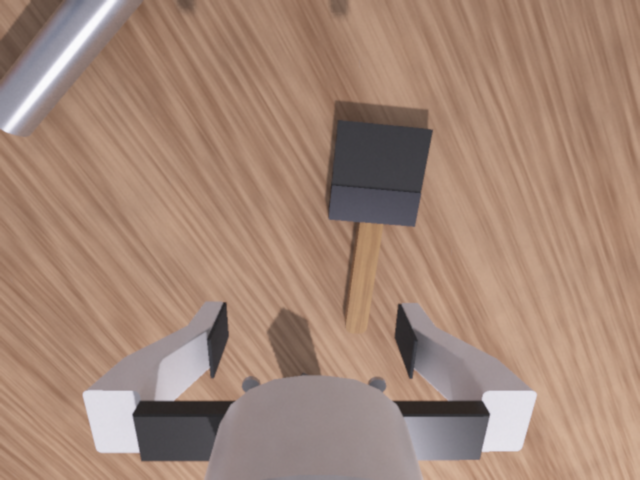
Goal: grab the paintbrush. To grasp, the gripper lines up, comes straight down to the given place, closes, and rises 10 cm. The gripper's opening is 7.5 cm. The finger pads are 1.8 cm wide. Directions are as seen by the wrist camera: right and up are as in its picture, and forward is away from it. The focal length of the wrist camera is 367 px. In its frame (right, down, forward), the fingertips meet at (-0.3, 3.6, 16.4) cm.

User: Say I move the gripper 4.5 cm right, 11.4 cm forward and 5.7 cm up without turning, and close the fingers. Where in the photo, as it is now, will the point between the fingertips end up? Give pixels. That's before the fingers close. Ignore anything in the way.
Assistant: (374, 212)

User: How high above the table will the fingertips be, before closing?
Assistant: 0.8 cm

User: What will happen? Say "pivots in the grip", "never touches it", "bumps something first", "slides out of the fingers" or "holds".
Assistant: holds

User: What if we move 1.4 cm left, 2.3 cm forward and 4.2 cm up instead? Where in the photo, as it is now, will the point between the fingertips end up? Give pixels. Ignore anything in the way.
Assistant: (285, 228)

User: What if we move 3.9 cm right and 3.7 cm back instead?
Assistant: (422, 342)

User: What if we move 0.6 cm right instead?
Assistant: (324, 319)
